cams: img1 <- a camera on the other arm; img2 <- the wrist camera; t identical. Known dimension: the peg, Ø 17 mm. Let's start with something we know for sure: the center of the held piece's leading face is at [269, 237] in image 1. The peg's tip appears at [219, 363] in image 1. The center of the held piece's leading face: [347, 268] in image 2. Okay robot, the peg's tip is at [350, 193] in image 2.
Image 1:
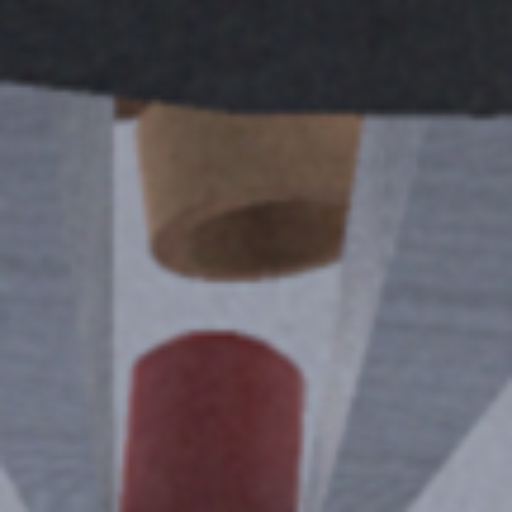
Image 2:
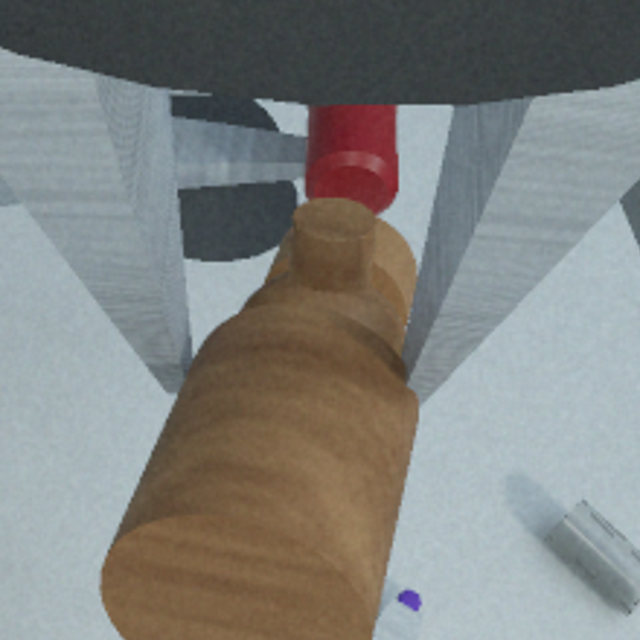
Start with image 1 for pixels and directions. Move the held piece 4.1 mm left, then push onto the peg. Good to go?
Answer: No. Tilt the held piece's tail end 11.5° right and 10.5° away from the camera, pivoting on its leading end. Then make that move, and slide it straight on.
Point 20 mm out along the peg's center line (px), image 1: [232, 193]
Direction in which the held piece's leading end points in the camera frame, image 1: [0.15, 0.98, -0.13]
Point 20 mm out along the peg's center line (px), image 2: [349, 272]
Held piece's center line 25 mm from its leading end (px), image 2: [318, 353]
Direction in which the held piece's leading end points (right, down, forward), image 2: [0.17, -0.68, 0.71]
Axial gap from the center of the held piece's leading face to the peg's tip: 14.9 mm
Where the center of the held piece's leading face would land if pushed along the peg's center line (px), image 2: [348, 210]
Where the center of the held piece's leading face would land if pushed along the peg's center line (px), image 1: [261, 366]

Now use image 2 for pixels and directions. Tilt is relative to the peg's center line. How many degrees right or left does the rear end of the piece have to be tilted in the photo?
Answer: 9.5° right.

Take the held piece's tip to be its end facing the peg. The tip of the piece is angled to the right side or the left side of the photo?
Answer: It is angled to the right side.
